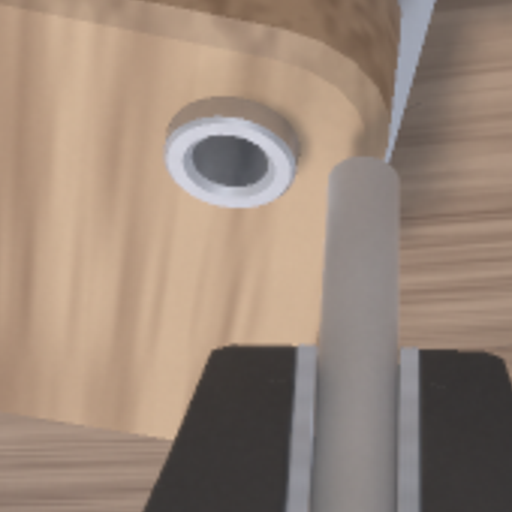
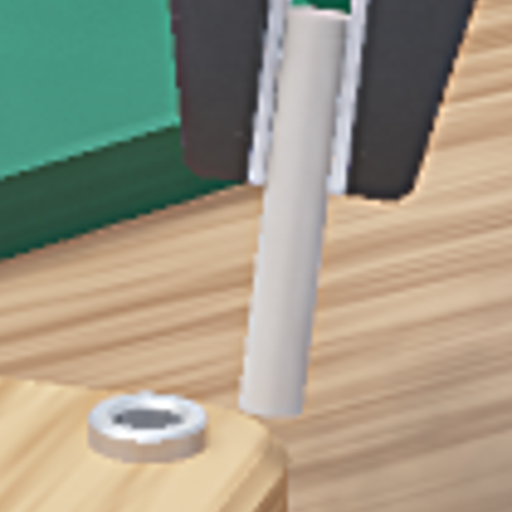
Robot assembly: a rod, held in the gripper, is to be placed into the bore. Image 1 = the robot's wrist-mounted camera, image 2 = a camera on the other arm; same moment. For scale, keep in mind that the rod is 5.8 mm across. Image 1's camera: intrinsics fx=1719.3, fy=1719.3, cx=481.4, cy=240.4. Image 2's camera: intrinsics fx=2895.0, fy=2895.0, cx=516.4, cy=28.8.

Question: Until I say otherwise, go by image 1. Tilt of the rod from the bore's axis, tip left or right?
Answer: left
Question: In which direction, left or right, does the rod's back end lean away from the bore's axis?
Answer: right
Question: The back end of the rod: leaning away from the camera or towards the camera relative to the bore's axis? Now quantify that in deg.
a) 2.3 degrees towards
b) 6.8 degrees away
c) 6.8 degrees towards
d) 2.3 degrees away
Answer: c
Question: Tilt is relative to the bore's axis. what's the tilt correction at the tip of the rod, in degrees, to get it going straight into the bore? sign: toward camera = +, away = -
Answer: +6.8°
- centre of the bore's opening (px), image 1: (229, 166)
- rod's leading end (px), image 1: (363, 183)
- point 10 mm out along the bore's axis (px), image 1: (211, 261)
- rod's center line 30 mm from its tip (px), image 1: (354, 475)
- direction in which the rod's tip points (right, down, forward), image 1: [-0.03, -0.69, 0.73]
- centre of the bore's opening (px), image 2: (148, 413)
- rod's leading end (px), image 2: (270, 408)
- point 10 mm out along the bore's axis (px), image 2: (151, 309)
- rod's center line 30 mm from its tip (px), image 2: (310, 83)
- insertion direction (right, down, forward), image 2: [-0.06, 0.97, 0.24]
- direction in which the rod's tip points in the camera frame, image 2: [-0.13, 0.98, 0.13]
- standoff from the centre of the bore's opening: 1.1 mm
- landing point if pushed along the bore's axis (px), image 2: (270, 419)
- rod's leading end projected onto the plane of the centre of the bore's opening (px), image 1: (364, 173)
